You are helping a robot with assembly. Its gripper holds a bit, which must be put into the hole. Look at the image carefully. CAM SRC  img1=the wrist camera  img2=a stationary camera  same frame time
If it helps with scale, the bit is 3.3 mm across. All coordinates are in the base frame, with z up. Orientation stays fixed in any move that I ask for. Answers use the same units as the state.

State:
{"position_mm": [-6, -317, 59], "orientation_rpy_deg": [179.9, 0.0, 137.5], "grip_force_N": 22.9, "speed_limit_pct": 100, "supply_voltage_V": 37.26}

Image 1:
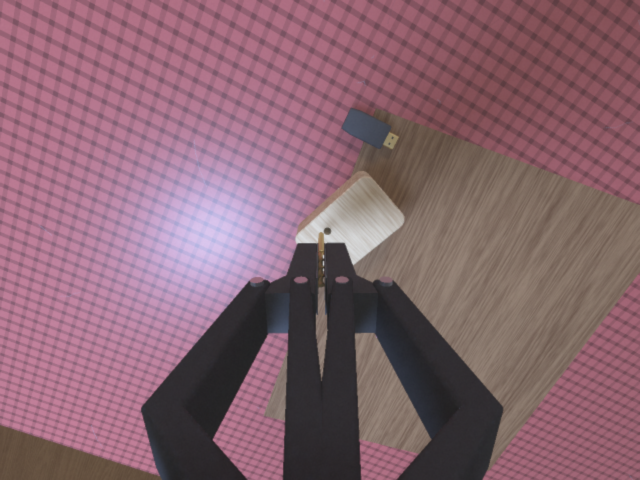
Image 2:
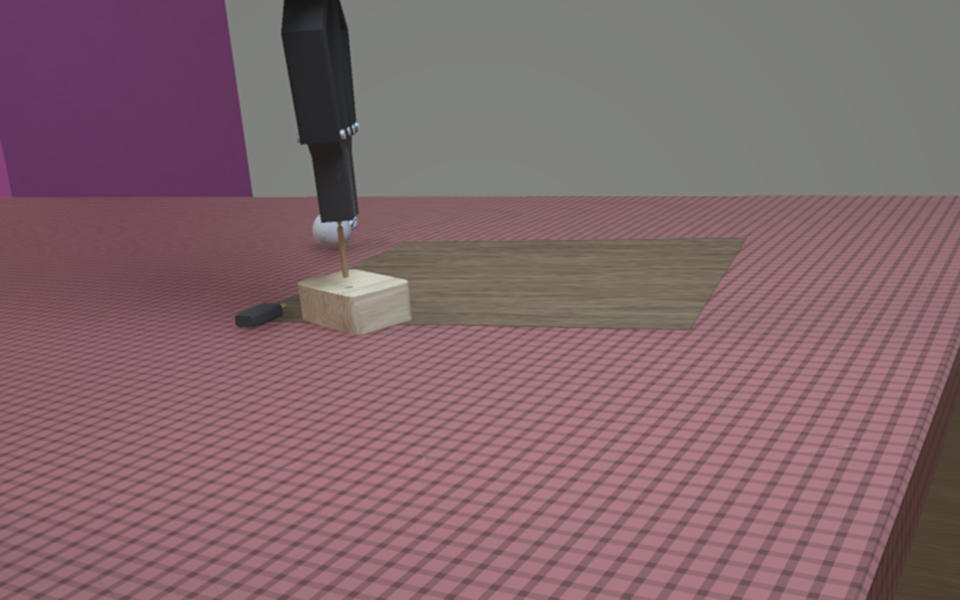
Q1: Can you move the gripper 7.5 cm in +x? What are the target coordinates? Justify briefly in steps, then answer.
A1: Now at [-6, -317, 59]
Move by [75, 0, 0]
x: -6 + 75 = 69
y: -317 + 0 = -317
z: 59 + 0 = 59
So: [69, -317, 59]
